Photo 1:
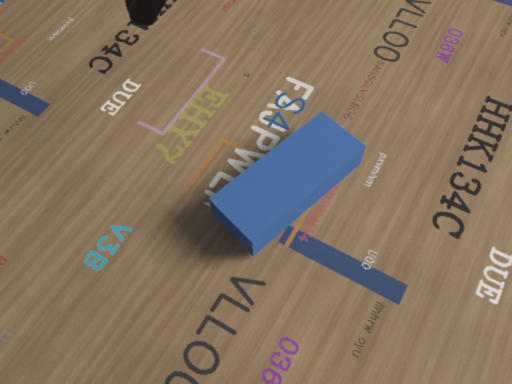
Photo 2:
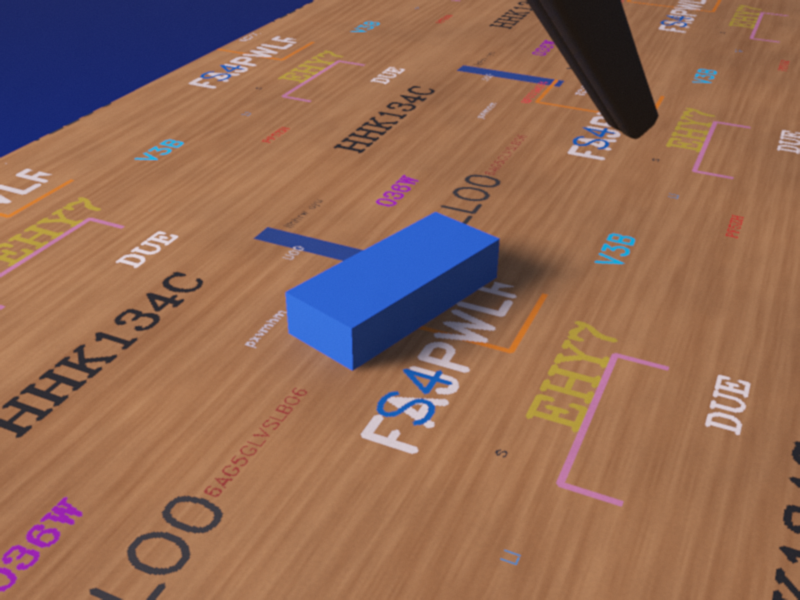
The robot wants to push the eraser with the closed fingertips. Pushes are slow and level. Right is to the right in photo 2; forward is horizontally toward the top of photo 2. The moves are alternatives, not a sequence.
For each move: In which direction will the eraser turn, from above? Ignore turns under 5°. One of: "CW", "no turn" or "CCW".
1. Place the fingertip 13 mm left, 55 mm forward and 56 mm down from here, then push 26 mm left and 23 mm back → no turn
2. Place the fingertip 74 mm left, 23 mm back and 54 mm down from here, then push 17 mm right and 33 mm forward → no turn
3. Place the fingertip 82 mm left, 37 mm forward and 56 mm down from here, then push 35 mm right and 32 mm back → CCW
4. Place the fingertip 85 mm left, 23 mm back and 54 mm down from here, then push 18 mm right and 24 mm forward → no turn
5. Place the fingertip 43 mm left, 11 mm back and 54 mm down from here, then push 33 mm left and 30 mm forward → CW
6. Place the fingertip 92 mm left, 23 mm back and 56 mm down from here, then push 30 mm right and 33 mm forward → no turn
